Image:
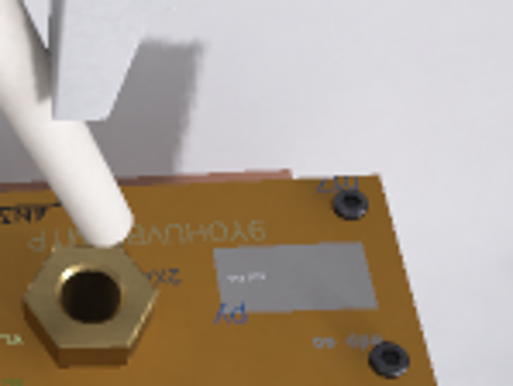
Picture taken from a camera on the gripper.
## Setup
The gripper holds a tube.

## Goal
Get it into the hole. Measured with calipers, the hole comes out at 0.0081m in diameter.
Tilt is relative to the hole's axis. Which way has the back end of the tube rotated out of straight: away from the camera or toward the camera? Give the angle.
Toward the camera, 9.7°

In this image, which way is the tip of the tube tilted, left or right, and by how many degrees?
Right, 16.1 degrees

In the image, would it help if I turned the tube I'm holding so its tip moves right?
No

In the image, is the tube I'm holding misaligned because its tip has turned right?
Yes

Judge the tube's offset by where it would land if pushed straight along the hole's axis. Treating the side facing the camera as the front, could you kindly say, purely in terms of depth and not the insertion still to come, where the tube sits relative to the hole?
Behind it

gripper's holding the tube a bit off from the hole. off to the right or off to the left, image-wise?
to the right
